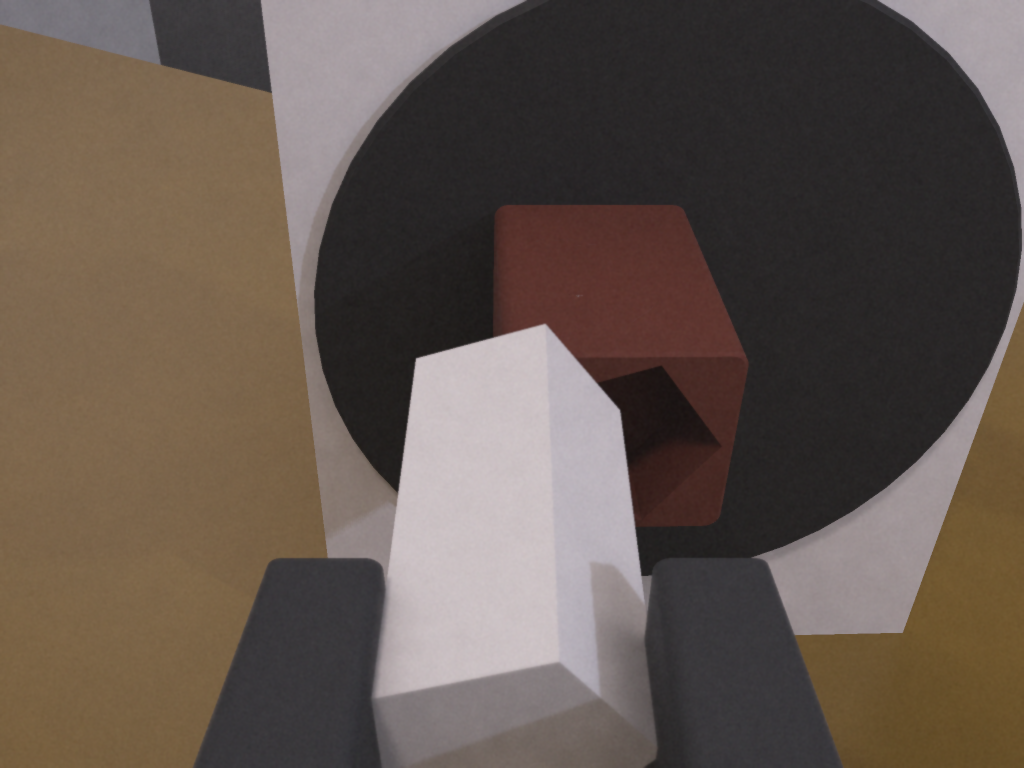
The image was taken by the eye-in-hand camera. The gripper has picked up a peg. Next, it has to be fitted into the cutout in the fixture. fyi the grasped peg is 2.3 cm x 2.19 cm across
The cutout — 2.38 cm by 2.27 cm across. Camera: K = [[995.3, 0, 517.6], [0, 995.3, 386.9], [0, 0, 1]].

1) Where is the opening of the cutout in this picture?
x=619, y=447
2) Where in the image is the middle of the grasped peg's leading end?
x=509, y=410
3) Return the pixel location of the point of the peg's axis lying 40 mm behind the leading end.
x=507, y=737
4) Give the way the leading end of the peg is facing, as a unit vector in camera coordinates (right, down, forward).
[0.00, -0.62, 0.78]
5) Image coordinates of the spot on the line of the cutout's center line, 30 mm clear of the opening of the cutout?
x=660, y=643
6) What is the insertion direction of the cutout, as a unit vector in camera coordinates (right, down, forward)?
[-0.05, -0.58, 0.82]
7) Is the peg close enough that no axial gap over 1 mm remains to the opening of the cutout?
No
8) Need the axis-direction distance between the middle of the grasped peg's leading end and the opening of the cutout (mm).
5.4 mm
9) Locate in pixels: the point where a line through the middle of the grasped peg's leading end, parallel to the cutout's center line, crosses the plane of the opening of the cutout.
x=507, y=382
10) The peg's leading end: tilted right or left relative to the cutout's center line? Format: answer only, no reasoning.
Right
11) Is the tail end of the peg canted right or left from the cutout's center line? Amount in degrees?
Left, 3.1°
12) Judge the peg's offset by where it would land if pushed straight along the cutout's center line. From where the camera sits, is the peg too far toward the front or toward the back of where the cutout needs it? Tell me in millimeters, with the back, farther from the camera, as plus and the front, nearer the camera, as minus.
-11.9 mm
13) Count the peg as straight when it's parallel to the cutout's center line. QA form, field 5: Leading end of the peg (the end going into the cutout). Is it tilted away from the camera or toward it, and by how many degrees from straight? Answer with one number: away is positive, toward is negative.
-2.6°
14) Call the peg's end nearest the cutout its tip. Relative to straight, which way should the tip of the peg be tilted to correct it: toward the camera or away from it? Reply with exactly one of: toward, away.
away
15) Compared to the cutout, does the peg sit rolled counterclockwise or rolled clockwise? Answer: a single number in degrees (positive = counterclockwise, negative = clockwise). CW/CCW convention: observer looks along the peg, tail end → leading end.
1.5
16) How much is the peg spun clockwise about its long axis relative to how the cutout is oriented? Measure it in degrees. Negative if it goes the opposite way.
-1.5
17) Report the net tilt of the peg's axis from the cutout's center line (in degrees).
4.0°
